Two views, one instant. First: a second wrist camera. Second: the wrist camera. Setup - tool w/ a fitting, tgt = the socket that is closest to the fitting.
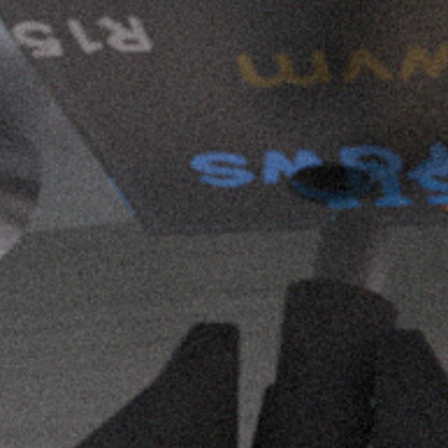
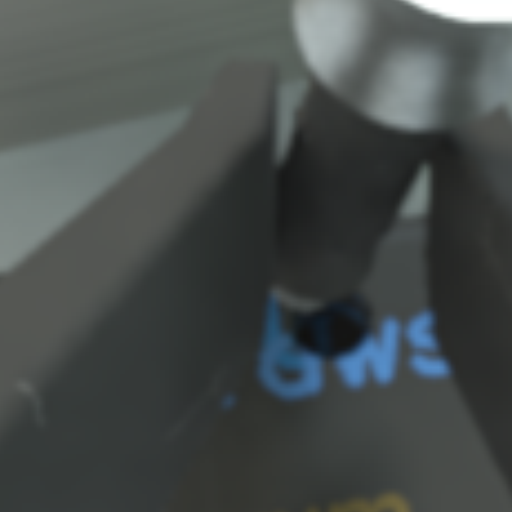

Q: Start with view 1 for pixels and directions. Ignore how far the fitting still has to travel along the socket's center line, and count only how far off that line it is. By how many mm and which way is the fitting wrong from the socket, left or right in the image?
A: 3 mm right
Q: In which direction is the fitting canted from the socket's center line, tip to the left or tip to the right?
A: right
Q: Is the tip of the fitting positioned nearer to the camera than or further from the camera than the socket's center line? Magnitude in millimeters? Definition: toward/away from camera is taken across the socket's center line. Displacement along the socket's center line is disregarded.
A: 3 mm further
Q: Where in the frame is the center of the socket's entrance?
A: [331, 185]
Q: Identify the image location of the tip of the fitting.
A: [359, 228]
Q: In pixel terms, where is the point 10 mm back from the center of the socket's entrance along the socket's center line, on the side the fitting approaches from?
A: [329, 276]
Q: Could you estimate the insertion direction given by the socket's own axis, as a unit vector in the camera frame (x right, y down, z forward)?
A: [0.01, -0.96, 0.27]
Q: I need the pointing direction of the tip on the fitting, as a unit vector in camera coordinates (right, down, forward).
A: [0.19, -0.94, 0.28]
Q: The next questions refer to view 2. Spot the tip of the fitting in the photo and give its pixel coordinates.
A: [299, 279]
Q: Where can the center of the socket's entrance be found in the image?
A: [330, 321]
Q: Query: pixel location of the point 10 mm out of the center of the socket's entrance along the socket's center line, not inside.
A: [329, 282]
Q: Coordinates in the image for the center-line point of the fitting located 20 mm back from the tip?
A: [338, 192]
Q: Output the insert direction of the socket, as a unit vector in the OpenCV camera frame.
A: [-0.08, 0.45, 0.89]
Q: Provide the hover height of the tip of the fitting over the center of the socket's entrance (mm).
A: 3
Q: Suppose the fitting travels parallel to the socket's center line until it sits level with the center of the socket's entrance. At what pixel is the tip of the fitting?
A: [300, 291]
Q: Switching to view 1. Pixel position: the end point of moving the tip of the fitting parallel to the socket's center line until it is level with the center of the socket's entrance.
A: [360, 200]
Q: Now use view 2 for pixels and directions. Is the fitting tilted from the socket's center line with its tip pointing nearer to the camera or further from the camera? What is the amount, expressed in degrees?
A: 1 degree further
